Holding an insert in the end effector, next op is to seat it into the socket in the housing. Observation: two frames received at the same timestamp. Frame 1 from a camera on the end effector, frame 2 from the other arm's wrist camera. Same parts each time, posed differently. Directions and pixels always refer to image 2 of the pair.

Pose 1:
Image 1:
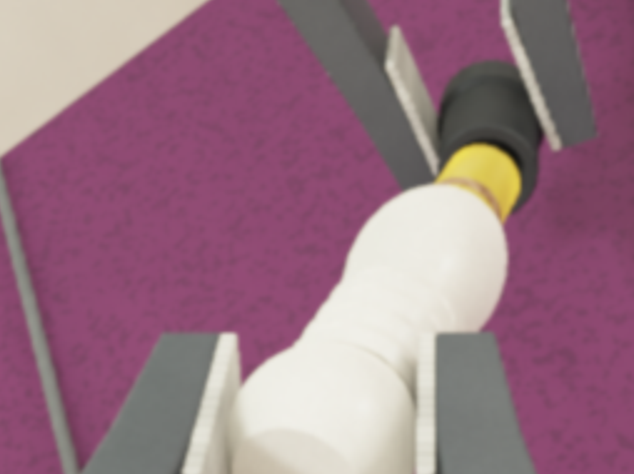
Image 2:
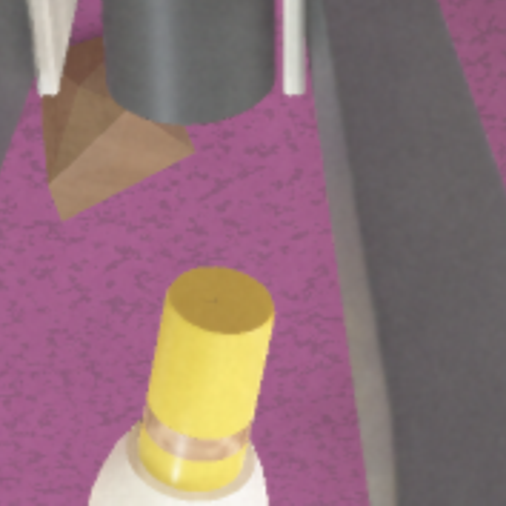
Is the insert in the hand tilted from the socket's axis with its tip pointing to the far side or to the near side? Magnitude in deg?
Far side, 3.6 degrees
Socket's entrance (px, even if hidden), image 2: (191, 77)
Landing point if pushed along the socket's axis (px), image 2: (216, 121)

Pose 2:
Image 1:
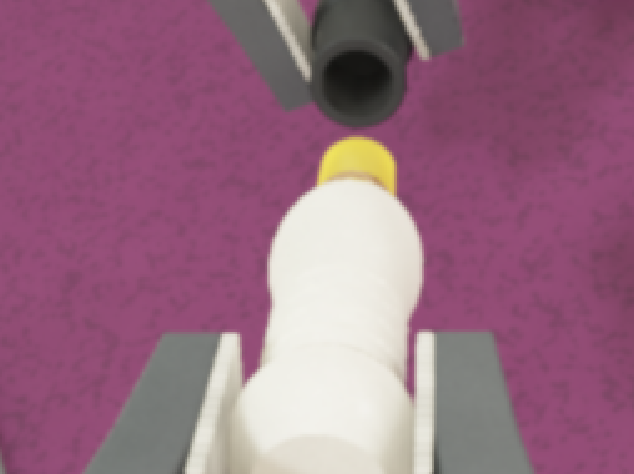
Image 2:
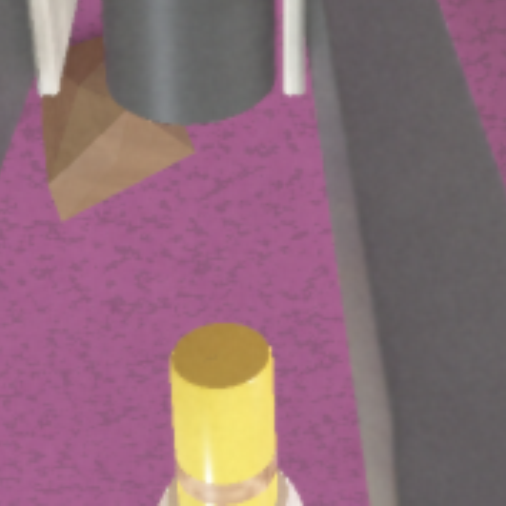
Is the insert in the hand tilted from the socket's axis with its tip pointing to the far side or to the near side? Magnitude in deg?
Far side, 3.5 degrees
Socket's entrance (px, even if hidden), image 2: (191, 77)
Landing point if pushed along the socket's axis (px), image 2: (212, 79)

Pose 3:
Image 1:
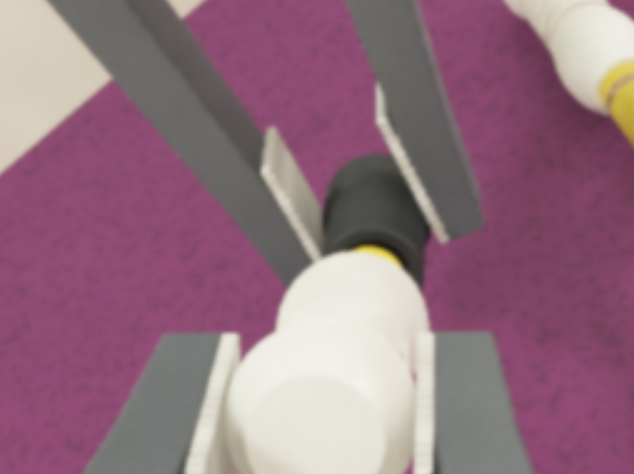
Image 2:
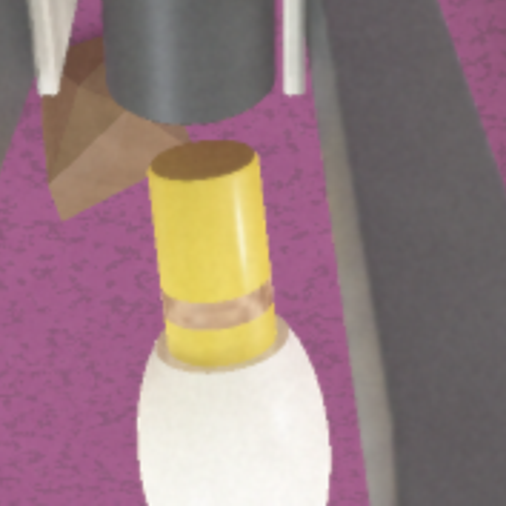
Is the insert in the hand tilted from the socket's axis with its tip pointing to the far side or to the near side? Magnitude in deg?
Far side, 14.7 degrees
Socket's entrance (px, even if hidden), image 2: (191, 77)
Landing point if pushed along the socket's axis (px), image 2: (200, 92)

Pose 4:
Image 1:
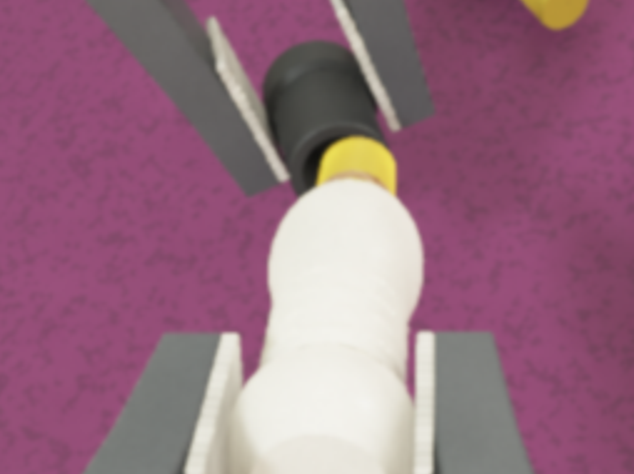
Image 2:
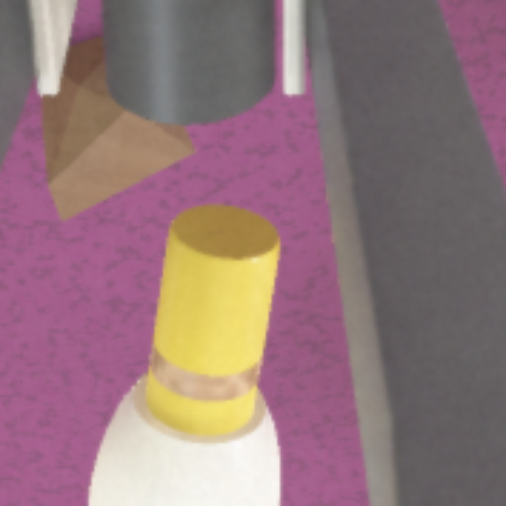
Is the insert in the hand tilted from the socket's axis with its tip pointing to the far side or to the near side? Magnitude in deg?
Far side, 9.4 degrees
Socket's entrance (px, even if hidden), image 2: (191, 77)
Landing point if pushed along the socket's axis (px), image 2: (222, 115)

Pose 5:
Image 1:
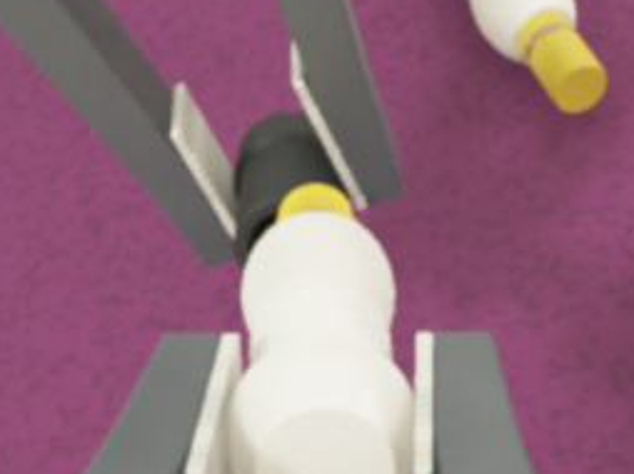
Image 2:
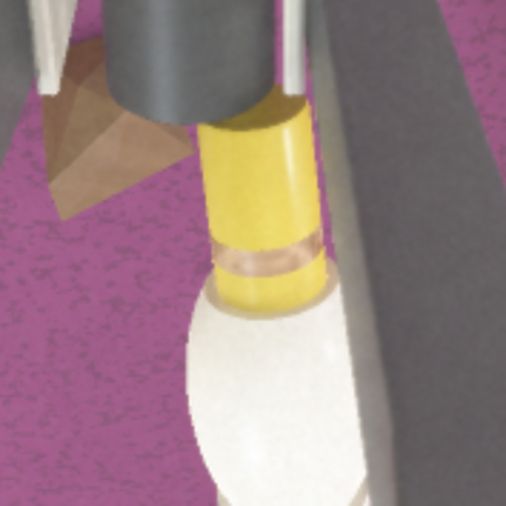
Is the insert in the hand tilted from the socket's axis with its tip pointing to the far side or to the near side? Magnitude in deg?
Far side, 9.1 degrees
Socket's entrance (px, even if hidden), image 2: (191, 77)
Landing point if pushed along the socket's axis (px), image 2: (252, 96)
